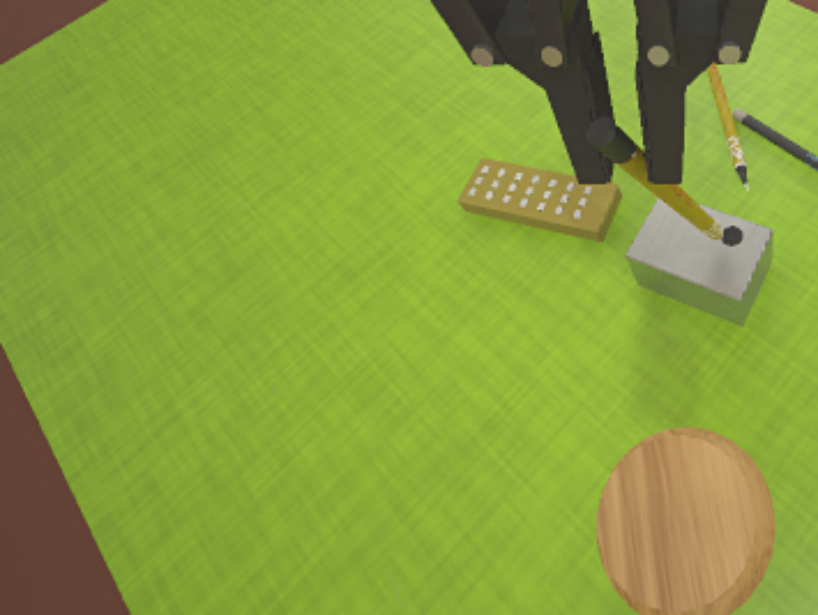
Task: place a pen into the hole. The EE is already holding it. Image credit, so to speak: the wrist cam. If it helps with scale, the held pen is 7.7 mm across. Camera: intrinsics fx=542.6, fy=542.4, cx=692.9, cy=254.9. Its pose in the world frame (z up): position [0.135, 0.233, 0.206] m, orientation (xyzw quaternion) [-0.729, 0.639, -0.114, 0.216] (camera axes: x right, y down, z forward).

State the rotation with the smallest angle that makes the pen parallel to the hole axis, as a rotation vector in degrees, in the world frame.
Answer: [6, 20, 0]
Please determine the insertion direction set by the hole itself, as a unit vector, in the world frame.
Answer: [0.00, 0.00, -1.00]
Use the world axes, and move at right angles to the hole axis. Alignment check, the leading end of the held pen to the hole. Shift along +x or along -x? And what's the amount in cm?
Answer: +x, 0.41 cm
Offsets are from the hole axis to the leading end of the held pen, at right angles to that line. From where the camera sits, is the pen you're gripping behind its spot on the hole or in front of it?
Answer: In front
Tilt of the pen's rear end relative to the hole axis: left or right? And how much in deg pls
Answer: Left, 10°
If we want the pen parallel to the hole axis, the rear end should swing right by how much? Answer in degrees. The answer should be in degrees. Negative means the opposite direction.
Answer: 10
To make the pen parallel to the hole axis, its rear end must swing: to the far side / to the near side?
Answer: Far side
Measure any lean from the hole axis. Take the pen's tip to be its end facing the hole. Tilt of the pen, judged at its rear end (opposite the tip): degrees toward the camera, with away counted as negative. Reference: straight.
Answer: 18°
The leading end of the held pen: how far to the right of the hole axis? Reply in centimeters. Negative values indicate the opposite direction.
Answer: -0.48
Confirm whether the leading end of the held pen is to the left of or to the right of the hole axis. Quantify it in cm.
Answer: Left, 0.48 cm
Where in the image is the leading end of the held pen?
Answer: [722, 238]
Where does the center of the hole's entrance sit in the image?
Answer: [731, 236]
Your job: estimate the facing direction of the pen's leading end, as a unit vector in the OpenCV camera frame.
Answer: [0.25, 0.14, 0.96]
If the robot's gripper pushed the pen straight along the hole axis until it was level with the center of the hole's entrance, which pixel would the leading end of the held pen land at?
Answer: [723, 242]
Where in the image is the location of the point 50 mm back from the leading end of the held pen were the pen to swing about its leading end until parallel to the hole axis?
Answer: [715, 180]
